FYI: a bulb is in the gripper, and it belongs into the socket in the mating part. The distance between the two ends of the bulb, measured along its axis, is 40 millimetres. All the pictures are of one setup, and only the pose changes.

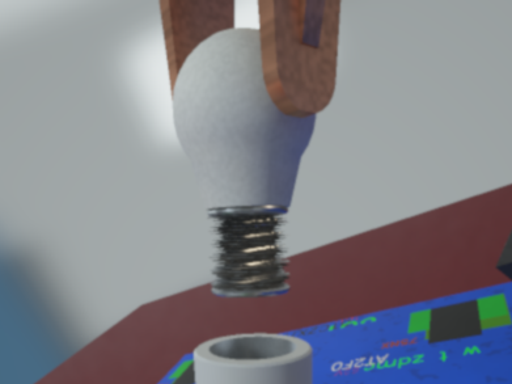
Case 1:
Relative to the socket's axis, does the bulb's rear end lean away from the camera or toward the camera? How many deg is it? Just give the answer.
0°

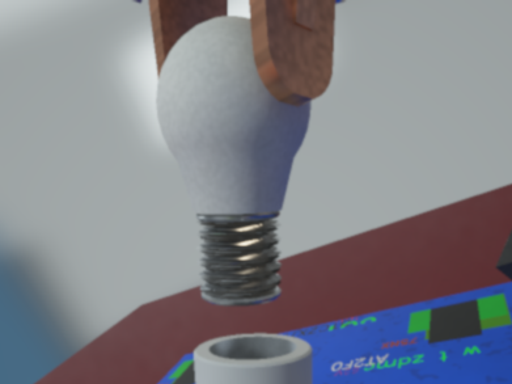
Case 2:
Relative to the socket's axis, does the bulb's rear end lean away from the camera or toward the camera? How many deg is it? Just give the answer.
toward, 7°

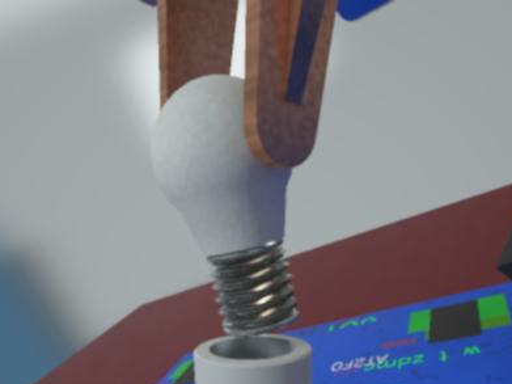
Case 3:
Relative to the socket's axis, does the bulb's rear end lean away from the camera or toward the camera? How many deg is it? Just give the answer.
toward, 3°

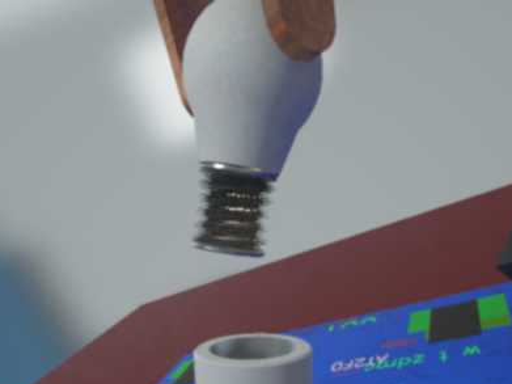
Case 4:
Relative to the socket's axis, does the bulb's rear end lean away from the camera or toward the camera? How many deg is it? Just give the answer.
toward, 3°

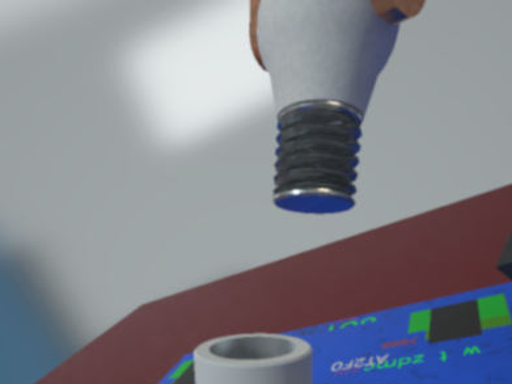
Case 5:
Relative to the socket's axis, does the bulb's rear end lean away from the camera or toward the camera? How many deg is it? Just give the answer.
away, 9°
